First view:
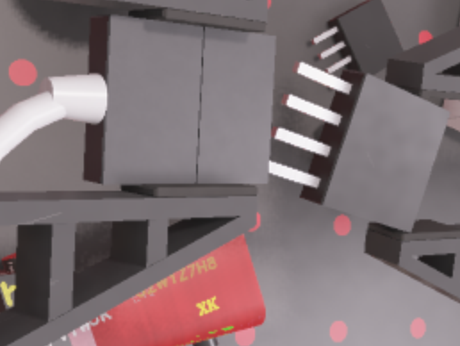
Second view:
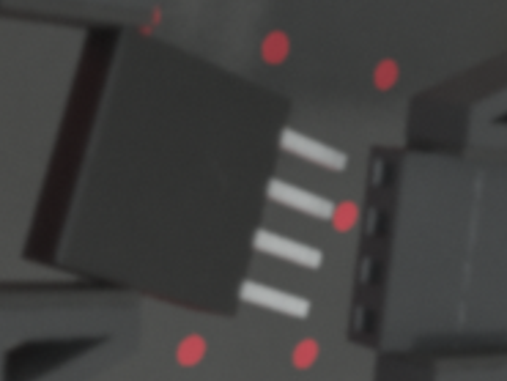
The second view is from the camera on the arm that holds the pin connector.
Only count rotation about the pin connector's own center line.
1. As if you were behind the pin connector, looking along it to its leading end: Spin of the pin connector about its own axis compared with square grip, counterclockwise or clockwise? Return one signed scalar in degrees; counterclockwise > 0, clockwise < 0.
0
